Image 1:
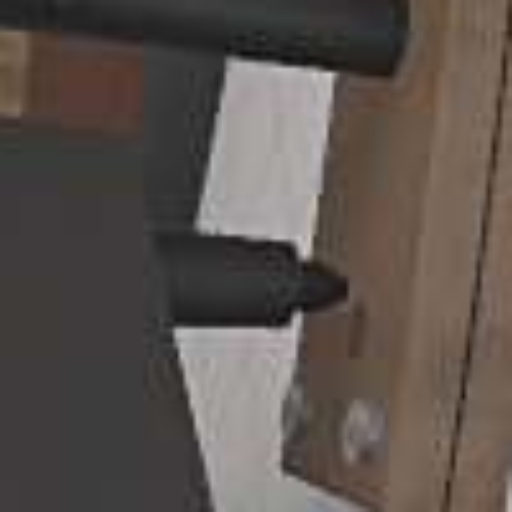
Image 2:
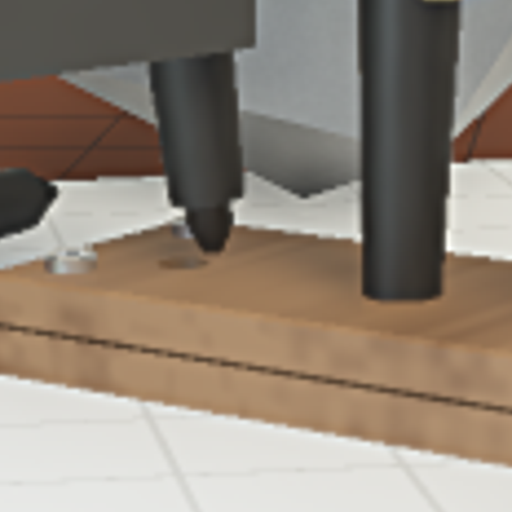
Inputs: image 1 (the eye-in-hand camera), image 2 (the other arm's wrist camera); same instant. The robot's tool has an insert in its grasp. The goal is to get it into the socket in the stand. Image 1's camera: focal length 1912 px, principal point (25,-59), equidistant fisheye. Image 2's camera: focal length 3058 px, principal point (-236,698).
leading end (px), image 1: (344,288)
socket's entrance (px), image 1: (356,331)
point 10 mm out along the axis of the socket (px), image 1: (227,314)
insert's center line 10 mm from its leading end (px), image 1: (217,280)
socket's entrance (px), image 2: (183,263)
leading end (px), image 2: (213,251)
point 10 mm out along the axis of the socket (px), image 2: (183,148)
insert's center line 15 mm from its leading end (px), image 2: (193,79)
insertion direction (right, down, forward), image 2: [0.05, 0.94, 0.34]
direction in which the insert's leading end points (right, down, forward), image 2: [0.17, 0.92, 0.36]
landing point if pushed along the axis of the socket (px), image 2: (213,267)
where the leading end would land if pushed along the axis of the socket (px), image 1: (361,291)
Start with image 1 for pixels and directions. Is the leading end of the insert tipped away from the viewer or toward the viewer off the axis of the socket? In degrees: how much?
away, 6°
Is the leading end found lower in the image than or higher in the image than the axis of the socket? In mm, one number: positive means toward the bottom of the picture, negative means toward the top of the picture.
-3.1
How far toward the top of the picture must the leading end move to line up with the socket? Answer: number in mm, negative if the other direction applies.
-3.1
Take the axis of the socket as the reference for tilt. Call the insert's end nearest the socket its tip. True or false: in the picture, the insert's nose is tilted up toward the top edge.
True
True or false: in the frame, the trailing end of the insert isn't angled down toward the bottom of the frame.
False
